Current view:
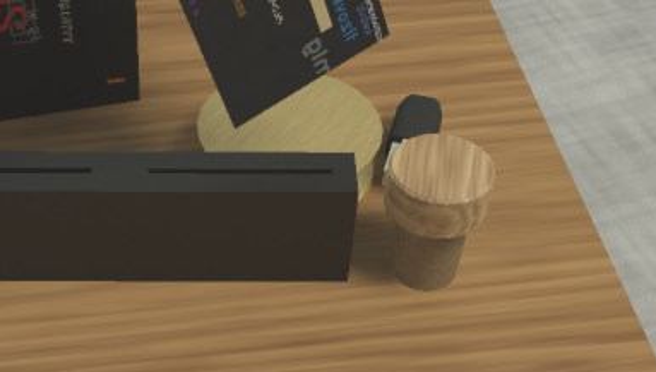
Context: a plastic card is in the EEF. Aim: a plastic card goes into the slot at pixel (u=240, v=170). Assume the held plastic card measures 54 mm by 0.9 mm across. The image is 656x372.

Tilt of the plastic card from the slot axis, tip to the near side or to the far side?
Far side

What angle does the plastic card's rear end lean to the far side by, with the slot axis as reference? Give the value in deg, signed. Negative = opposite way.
-2

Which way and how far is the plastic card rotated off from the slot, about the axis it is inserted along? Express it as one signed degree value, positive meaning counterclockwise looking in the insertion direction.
+25°

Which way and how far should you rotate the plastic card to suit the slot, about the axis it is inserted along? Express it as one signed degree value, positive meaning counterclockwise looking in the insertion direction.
-25°

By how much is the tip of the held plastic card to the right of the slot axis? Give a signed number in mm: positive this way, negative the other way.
20.0

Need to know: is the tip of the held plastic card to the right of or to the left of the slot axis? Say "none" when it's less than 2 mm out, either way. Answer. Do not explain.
Right

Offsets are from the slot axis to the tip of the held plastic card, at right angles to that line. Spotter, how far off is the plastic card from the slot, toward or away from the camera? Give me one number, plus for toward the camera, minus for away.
-17.8 mm

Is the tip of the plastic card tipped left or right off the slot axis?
Right

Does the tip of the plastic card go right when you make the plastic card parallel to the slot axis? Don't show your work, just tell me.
No

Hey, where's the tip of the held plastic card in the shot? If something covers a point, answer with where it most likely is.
(312, 81)

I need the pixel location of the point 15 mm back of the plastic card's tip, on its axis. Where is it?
(297, 41)

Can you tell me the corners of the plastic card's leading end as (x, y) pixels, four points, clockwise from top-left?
(238, 125), (384, 36), (385, 37), (239, 127)

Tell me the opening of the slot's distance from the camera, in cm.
41.3 cm

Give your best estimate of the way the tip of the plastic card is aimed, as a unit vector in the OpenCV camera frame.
[0.34, 0.58, 0.74]

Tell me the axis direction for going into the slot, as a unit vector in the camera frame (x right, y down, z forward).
[-0.01, 0.63, 0.77]

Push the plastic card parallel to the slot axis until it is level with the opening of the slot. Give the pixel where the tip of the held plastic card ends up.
(307, 135)

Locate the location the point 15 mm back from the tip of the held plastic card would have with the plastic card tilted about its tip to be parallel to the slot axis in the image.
(315, 38)

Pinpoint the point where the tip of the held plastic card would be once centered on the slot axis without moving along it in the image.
(241, 116)
